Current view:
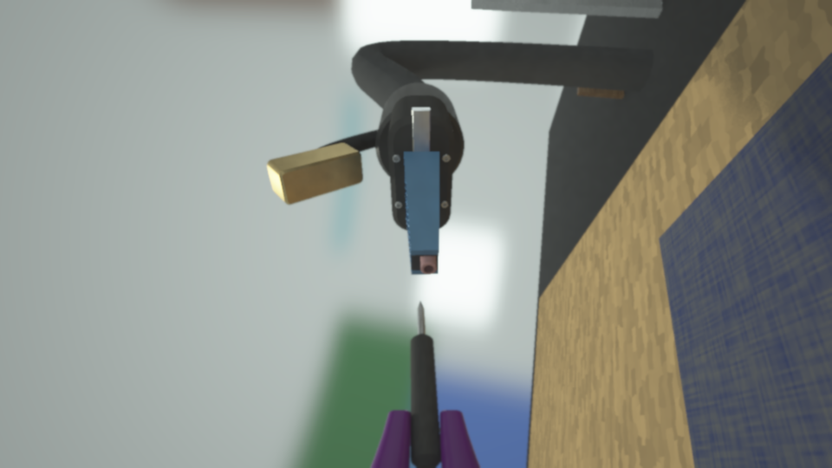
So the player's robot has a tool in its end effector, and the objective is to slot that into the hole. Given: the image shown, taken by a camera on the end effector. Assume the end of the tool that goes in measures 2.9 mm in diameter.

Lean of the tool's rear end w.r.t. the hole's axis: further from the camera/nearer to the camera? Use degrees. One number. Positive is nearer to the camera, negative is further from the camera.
0
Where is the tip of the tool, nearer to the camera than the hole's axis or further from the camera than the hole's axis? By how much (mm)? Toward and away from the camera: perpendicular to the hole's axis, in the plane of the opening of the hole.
4 mm nearer
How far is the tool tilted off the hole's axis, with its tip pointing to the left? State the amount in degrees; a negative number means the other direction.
1
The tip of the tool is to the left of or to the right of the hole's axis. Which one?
Left
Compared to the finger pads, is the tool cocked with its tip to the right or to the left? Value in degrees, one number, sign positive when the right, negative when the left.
-2
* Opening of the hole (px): (428, 269)
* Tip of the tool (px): (420, 301)
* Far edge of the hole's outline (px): (428, 273)
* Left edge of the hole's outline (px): (423, 269)
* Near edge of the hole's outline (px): (428, 265)
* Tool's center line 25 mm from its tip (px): (422, 353)
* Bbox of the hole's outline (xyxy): [423, 265, 433, 273]
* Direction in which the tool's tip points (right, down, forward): [-0.04, -0.58, 0.81]
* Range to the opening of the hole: 16.6 cm
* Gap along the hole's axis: 24 mm
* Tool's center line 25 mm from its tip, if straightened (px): (421, 353)
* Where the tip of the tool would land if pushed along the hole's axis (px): (419, 263)
